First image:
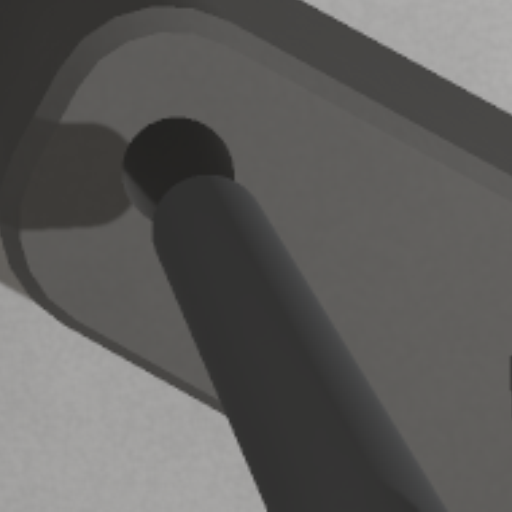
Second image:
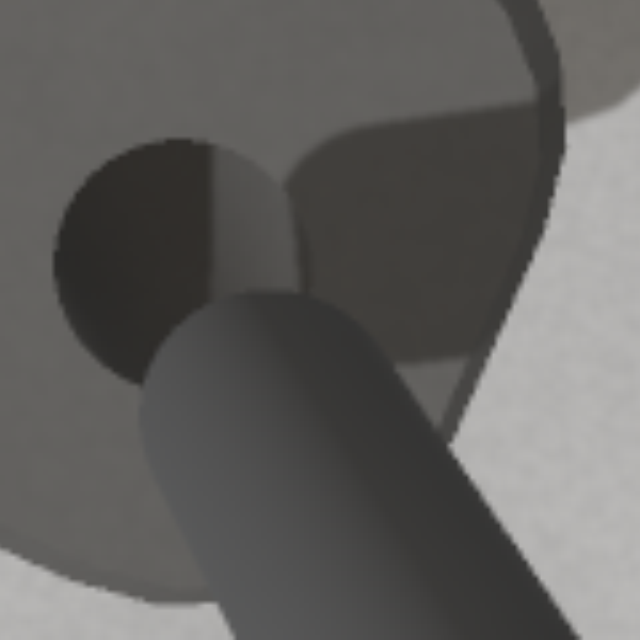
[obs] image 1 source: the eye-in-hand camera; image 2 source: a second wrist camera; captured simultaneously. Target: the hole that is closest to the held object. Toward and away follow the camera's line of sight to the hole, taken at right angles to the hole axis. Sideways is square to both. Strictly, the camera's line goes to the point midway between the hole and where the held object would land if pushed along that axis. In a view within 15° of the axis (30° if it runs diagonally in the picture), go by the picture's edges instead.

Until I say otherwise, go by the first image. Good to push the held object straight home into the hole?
Yes. It's lined up and straight, so guide it straight in.
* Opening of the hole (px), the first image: [178, 172]
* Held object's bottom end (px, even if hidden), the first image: [205, 224]
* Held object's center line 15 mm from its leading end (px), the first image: [273, 355]
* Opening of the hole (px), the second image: [182, 267]
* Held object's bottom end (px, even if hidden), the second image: [261, 402]
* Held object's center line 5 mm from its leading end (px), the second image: [317, 496]
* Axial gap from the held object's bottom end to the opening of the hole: 8 mm
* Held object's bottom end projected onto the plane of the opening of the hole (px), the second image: [184, 272]
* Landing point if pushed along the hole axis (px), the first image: [177, 170]
